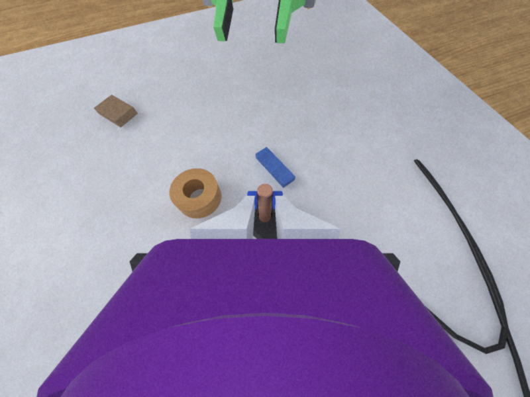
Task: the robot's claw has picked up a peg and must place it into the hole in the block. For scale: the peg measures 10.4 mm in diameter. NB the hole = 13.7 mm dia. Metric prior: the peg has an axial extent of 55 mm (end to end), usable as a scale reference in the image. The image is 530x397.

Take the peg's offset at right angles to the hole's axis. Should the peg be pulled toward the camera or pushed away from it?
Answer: pushed
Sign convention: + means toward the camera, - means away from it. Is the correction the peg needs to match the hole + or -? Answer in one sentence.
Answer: The correction is -.
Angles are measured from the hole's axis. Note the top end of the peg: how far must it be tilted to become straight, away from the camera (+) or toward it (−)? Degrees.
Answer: 2°
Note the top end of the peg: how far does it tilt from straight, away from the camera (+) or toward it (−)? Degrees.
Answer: -2°
